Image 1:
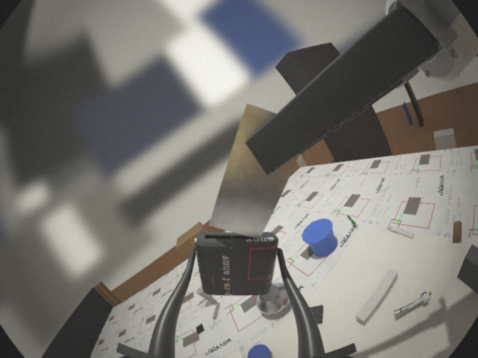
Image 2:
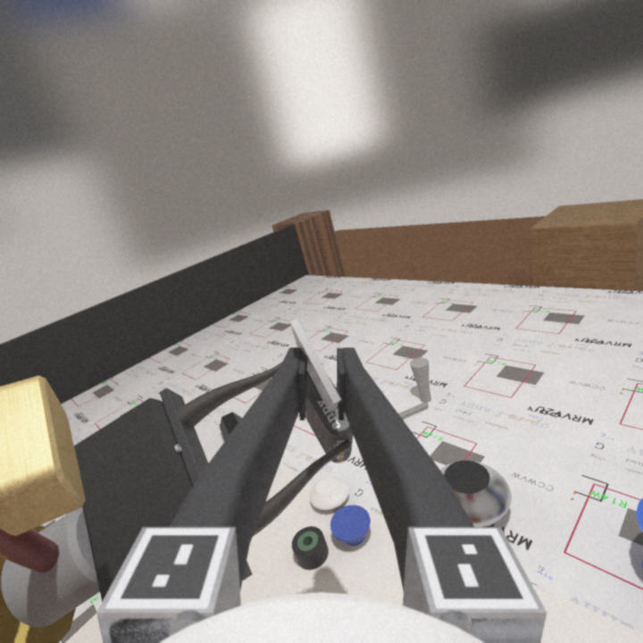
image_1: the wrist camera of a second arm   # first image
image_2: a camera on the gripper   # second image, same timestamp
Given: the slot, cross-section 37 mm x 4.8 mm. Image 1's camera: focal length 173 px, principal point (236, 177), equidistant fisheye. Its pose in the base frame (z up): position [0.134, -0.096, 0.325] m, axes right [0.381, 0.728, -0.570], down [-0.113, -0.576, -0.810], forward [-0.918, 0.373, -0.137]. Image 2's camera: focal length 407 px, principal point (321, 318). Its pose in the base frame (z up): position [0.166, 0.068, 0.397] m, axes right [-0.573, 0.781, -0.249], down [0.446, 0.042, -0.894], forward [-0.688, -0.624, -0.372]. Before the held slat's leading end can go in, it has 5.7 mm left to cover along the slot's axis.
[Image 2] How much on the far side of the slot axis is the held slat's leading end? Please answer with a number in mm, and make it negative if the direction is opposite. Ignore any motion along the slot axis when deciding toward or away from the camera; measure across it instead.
-3

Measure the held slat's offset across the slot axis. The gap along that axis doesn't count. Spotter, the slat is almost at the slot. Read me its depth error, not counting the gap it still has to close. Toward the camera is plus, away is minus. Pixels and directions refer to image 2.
+3 mm

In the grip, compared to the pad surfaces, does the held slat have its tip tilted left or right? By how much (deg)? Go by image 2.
0°

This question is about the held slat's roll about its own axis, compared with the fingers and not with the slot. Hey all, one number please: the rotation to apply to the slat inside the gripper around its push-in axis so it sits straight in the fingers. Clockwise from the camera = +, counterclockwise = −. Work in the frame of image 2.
28°

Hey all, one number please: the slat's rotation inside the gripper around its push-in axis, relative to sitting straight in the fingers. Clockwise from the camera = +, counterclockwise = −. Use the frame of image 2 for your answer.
-28°

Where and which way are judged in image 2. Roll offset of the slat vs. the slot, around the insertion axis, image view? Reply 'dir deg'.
cw 2

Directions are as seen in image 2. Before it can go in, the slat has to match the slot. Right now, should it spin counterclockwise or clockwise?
counterclockwise

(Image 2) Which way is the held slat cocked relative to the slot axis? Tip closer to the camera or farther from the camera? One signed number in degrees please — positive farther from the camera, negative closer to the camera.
19

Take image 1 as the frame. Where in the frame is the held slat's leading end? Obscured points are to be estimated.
(234, 231)

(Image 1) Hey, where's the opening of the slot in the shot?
(231, 236)

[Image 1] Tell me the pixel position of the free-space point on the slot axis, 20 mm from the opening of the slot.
(231, 211)

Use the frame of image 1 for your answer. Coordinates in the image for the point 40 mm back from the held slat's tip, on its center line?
(255, 179)

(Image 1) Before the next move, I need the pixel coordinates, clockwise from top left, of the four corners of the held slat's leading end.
(209, 222), (259, 235), (259, 239), (208, 225)

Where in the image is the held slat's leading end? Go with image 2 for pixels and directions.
(317, 382)

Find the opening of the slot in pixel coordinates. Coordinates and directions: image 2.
(318, 382)

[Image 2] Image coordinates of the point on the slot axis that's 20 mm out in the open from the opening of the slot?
(316, 366)

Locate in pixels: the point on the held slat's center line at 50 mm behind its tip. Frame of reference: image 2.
(315, 370)

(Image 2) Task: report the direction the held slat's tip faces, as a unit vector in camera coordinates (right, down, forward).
[0.00, 0.26, 0.97]

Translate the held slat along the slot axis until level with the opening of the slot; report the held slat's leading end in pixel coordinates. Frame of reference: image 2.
(317, 387)

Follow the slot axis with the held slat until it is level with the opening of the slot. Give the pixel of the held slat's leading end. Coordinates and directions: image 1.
(234, 238)

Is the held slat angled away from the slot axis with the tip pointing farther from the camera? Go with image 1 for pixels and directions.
yes
